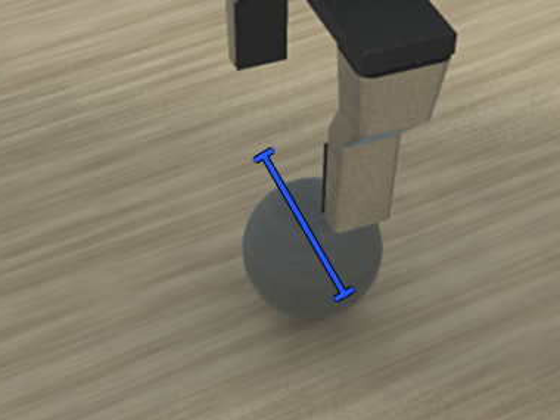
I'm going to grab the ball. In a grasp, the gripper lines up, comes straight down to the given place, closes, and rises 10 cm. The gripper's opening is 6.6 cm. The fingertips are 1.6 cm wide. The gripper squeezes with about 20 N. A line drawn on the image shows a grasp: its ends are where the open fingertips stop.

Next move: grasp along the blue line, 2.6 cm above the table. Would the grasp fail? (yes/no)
no
